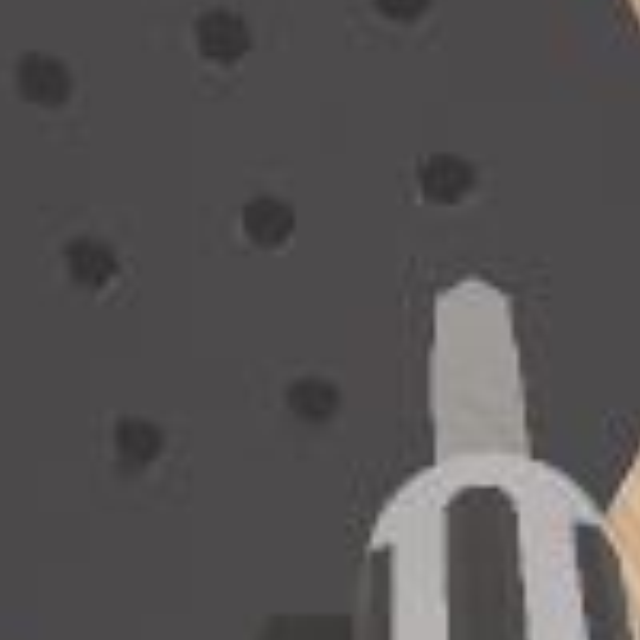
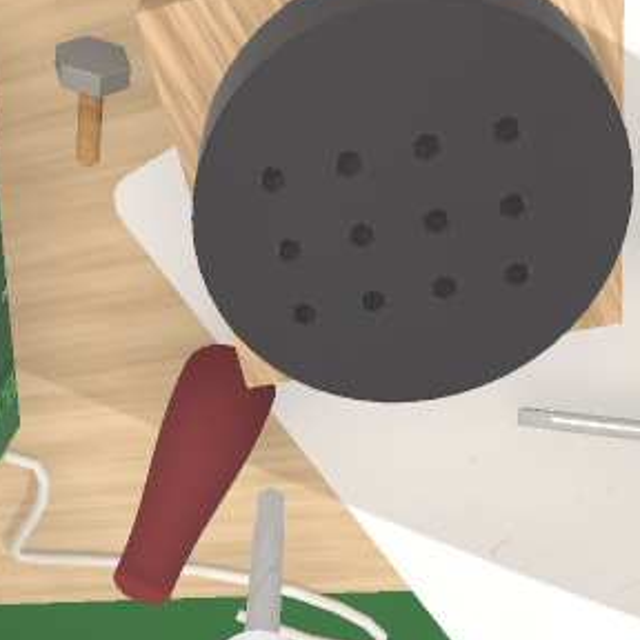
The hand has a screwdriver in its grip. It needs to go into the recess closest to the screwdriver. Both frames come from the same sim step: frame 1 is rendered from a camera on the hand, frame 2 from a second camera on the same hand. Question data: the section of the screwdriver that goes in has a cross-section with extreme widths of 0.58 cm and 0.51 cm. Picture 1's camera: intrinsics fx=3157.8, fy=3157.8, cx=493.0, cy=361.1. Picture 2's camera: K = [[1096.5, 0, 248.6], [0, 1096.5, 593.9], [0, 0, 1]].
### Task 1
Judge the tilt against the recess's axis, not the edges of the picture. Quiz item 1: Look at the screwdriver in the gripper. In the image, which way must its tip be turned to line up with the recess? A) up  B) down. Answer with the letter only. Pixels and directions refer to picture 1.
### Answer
B

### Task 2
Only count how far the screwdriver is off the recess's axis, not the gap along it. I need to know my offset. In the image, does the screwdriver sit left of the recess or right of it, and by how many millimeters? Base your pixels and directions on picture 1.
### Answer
Right of it, 2 mm

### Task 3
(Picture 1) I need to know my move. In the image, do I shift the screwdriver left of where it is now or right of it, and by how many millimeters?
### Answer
Left of it, 2 mm

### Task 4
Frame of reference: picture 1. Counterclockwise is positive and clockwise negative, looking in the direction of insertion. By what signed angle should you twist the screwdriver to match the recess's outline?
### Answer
+14°

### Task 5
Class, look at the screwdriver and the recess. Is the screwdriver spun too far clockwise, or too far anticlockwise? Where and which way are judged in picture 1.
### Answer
clockwise

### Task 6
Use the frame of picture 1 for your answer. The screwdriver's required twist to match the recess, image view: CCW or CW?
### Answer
CCW

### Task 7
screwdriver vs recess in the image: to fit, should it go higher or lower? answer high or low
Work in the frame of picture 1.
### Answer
low
